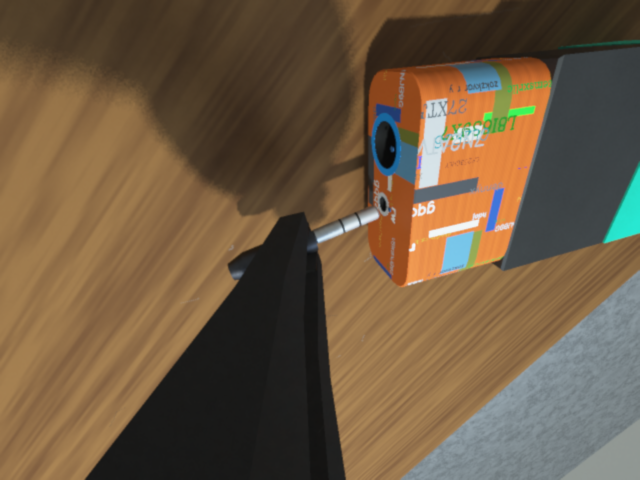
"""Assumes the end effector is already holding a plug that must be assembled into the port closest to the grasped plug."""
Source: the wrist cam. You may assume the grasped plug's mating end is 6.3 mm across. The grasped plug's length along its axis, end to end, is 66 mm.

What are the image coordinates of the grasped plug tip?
[376, 211]

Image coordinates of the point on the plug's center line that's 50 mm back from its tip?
[268, 256]

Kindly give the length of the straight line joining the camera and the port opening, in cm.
14.3 cm

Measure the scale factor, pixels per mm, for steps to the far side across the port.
1.0

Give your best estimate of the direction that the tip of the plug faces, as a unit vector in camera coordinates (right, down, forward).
[0.92, -0.38, 0.11]

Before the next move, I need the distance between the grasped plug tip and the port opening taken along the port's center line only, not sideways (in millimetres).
5 mm

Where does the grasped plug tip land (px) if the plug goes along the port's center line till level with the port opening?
[387, 208]

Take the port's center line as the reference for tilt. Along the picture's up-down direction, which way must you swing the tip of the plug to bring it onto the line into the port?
Downward

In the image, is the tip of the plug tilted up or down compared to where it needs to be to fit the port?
up

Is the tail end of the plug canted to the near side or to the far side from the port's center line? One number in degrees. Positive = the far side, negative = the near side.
+6

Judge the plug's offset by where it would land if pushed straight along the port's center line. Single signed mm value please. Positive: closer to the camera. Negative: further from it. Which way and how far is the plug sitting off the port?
4

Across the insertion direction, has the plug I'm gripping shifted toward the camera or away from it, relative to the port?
It has shifted toward the camera.

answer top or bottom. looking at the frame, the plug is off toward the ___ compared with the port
bottom
